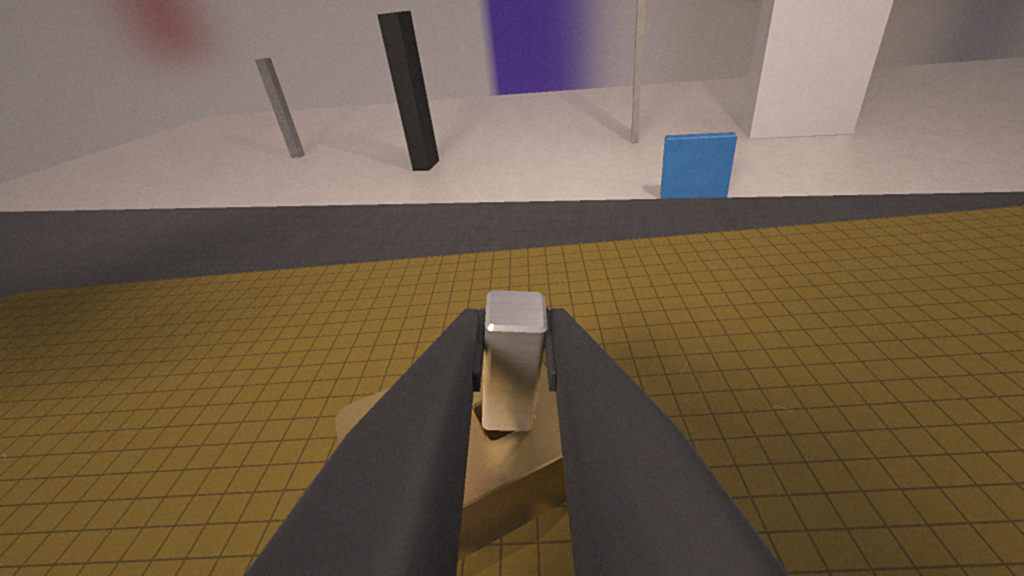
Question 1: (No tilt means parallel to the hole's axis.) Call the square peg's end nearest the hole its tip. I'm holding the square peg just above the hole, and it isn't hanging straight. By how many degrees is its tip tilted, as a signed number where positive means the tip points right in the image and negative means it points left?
-8.4°

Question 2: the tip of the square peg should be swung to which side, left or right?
right

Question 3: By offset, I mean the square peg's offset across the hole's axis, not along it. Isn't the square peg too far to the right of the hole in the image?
Yes

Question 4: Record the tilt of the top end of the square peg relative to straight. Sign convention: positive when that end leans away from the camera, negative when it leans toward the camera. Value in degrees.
-7.3°

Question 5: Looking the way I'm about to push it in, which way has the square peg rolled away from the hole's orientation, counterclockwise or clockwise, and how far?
Clockwise, 26.1°.

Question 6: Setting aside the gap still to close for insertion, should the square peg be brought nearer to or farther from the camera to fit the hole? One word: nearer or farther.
farther

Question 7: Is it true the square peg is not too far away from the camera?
Yes
